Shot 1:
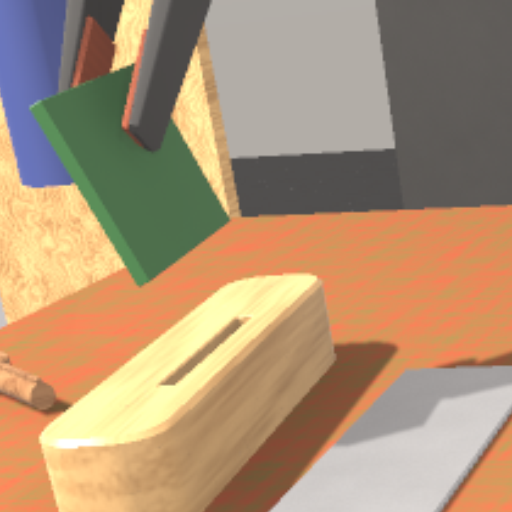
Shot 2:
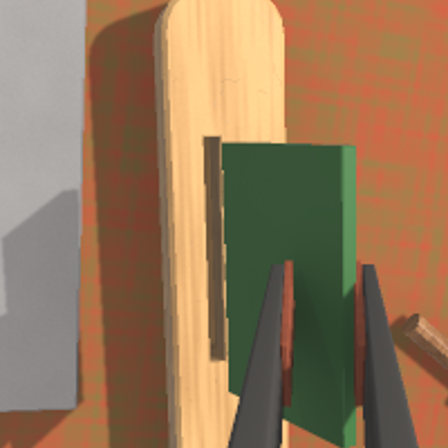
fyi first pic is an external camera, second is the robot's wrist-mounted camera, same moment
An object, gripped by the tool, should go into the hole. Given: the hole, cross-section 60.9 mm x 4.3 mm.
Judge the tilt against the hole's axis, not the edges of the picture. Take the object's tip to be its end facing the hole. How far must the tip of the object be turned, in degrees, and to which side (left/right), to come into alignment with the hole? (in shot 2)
21 degrees, right
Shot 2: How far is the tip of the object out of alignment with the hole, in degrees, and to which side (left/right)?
21 degrees, left
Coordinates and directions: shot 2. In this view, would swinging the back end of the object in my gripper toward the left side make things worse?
No
